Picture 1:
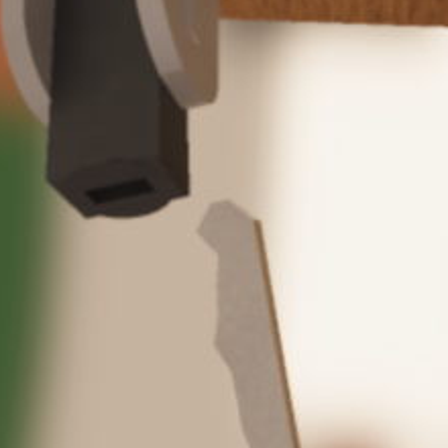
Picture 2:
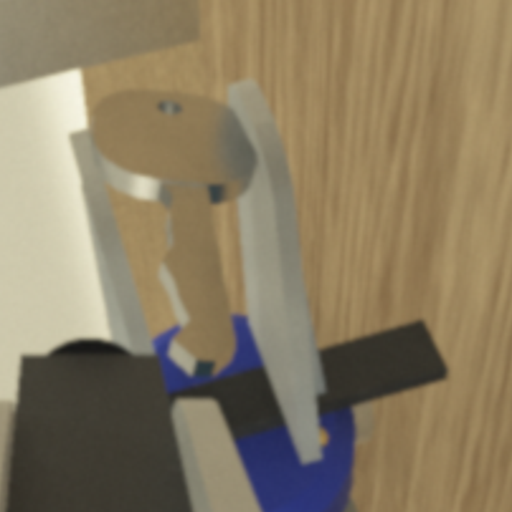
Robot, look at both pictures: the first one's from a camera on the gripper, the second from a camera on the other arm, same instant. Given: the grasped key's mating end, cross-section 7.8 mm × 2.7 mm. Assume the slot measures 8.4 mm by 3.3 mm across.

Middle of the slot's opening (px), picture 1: (119, 191)
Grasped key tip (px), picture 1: (223, 202)
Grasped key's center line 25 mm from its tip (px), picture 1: (258, 405)
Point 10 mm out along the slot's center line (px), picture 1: (119, 261)
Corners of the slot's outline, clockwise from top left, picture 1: (83, 191), (144, 177), (155, 190), (95, 204)
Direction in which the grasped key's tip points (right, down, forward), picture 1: [-0.17, -0.98, 0.06]
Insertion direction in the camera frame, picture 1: [-0.07, -0.91, 0.41]
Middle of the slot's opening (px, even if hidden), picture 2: (89, 394)
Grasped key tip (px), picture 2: (204, 368)
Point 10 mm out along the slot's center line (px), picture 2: (87, 356)
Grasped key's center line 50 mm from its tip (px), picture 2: (169, 130)
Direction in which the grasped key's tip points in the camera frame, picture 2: [-0.01, 0.58, -0.82]
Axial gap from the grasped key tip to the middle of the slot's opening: 4.1 mm
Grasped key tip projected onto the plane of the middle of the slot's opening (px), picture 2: (208, 384)
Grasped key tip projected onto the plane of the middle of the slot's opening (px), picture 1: (221, 173)
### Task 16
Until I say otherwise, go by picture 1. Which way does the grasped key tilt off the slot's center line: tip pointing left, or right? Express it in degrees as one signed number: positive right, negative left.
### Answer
-8
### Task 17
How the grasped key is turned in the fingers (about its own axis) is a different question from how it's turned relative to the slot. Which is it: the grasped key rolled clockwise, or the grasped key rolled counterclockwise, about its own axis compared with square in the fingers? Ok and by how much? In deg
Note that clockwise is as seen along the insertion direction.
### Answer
Counterclockwise, 21 degrees
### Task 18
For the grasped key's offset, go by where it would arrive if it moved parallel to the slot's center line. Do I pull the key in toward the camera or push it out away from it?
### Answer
Push it out away from the camera, 3.9 mm.
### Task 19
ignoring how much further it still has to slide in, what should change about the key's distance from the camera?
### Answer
make it farther
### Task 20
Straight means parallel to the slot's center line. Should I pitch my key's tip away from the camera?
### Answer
Yes.
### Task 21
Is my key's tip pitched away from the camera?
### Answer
No.
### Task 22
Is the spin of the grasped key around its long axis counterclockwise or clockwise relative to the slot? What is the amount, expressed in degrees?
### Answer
Counterclockwise, 6 degrees
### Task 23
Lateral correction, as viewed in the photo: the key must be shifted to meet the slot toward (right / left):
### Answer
Left
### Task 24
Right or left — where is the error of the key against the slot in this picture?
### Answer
Right
